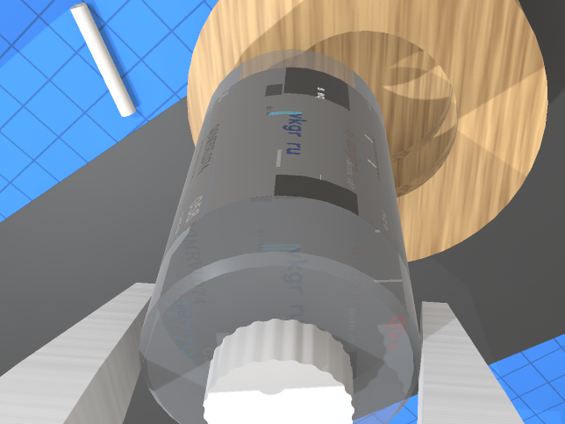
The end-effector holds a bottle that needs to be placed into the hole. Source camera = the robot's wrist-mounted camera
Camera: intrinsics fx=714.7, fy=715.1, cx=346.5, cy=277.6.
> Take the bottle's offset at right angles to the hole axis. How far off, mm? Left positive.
23.6 mm
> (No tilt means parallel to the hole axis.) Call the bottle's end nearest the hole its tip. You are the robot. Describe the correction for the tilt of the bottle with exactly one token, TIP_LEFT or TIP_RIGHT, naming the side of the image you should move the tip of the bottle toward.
TIP_RIGHT
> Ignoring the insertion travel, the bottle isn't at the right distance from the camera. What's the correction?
Bring it closer to the camera.
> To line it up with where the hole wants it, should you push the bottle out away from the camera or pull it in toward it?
Pull in
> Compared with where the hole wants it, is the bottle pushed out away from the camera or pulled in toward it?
Pushed out
